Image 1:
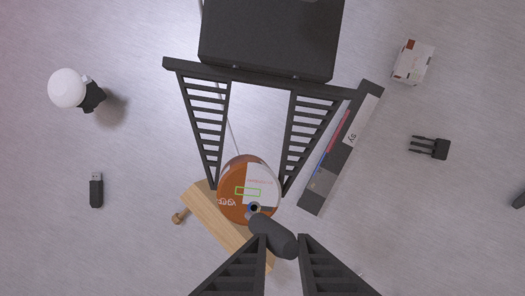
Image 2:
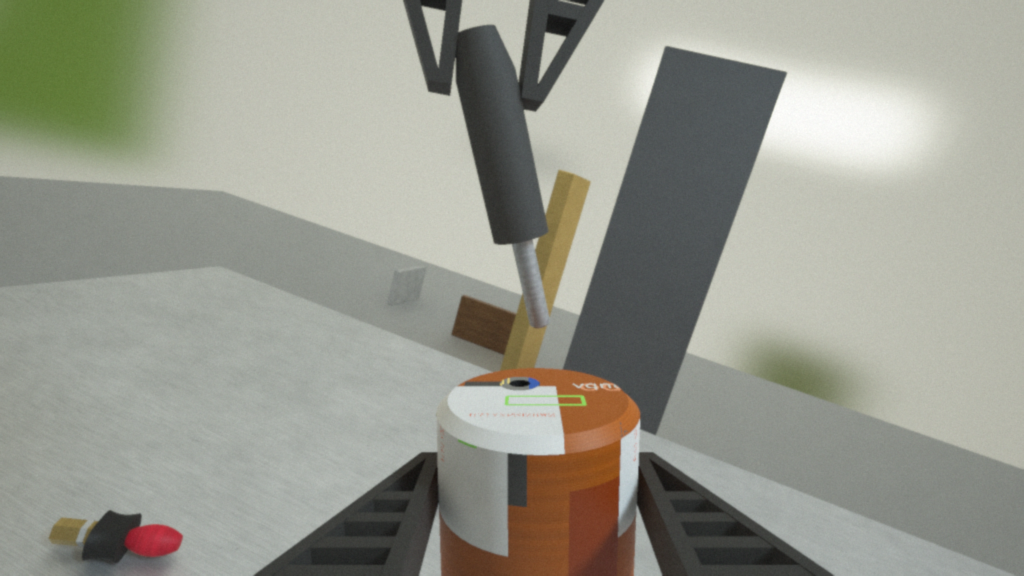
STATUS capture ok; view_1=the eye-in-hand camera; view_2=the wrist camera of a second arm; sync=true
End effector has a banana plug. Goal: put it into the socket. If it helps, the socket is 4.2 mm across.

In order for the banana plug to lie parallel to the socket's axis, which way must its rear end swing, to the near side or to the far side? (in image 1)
Far side

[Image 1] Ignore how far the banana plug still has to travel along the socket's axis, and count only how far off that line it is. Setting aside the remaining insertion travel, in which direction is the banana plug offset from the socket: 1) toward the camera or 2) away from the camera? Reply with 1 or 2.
1

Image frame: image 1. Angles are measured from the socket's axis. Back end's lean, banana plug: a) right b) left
a
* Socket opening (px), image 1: [254, 207]
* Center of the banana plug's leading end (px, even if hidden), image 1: [247, 215]
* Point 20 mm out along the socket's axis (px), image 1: [257, 220]
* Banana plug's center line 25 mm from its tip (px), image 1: [263, 227]
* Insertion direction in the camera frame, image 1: [-0.13, -0.10, 0.99]
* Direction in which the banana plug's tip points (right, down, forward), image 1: [-0.35, 0.00, 0.94]
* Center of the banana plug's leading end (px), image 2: [540, 325]
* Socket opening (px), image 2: [519, 383]
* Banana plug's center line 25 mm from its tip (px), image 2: [512, 199]
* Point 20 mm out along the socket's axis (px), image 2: [519, 283]
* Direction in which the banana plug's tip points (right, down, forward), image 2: [0.21, 0.93, 0.29]
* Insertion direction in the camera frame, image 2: [0.00, 0.99, 0.17]
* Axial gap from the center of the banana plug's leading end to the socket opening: 12 mm
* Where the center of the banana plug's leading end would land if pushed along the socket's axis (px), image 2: [540, 382]
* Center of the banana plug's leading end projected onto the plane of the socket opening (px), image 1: [246, 208]

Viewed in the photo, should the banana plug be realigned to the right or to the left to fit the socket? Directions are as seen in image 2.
Left

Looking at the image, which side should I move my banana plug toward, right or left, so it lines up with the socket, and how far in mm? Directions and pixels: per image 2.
Left, 4 mm
